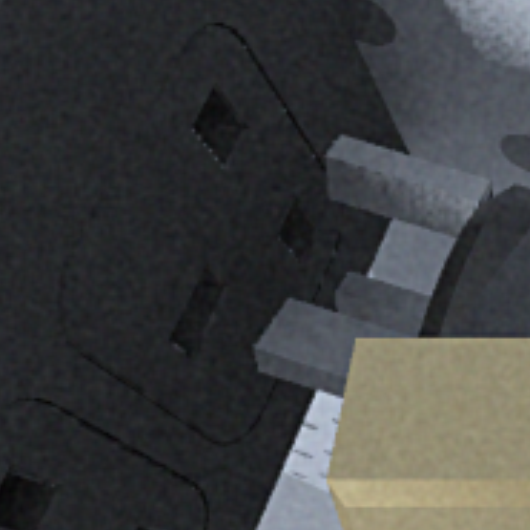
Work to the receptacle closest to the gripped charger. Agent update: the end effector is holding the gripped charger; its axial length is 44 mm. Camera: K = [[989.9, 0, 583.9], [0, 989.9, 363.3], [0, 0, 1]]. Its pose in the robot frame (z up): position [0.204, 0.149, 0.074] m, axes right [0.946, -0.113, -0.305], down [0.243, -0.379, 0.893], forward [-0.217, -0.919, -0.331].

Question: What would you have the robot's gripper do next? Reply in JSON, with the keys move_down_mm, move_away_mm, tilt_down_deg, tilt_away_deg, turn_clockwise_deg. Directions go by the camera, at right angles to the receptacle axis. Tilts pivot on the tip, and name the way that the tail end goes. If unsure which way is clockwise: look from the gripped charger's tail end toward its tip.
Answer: {"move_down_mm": -1.7, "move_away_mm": -4.7, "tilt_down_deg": -3, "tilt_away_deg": -8, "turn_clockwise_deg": -20}
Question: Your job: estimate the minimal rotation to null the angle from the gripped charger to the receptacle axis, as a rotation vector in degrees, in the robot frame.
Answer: [0, 0, 9]
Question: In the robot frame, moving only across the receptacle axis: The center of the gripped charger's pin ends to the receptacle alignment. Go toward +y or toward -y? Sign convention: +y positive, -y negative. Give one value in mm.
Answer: 5.0
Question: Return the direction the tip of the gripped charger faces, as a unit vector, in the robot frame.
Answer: [-0.99, 0.16, 0.00]
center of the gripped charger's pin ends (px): (300,287)
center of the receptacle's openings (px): (229,254)
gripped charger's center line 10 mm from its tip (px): (380,313)
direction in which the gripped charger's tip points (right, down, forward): [-0.95, -0.30, 0.07]
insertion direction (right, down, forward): [-0.95, -0.24, 0.22]
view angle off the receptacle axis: 57 degrees
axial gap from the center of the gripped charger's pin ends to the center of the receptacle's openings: 7.0 mm
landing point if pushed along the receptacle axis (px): (248,274)
